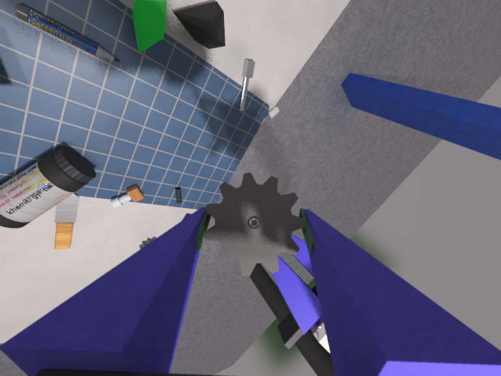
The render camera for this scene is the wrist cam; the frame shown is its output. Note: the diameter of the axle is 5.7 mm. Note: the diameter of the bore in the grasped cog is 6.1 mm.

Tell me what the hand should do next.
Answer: It's lined up and straight, so push it straight on.
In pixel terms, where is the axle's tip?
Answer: (254, 222)
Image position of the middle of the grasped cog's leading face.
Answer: (254, 222)
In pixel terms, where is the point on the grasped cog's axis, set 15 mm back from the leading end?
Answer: (253, 222)
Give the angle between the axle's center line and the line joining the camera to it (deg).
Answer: 1°
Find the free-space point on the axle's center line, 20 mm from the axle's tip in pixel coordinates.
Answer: (253, 222)
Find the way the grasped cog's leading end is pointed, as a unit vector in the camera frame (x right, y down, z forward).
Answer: [0.02, 0.17, 0.98]
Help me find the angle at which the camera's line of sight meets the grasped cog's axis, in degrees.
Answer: 1°
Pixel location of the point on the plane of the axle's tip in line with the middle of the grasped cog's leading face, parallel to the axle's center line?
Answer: (254, 222)
